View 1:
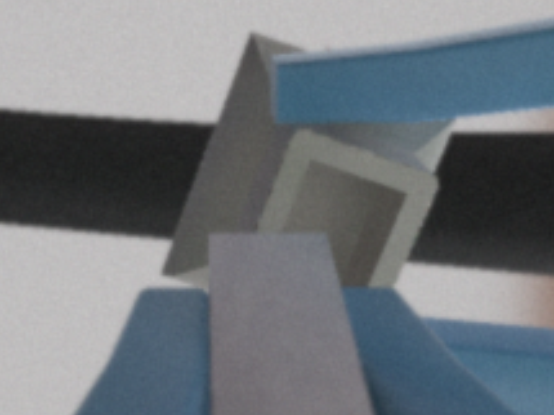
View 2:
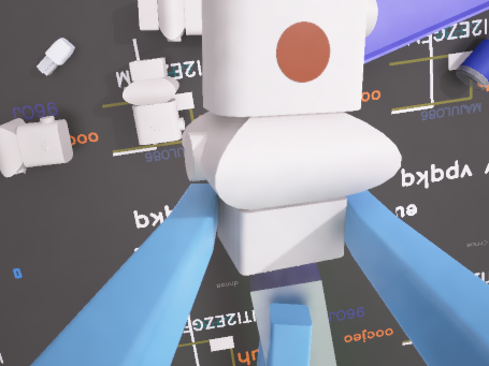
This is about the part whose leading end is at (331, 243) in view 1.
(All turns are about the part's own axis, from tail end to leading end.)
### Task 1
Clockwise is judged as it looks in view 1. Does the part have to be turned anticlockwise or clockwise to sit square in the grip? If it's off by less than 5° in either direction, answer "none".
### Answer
anticlockwise
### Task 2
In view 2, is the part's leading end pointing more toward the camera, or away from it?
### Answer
away
